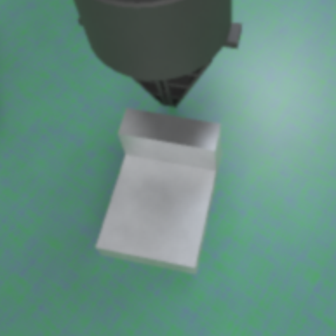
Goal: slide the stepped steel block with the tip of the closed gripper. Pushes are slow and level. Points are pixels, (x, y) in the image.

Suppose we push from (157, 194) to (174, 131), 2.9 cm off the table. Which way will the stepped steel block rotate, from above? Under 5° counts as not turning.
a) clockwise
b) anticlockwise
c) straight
c
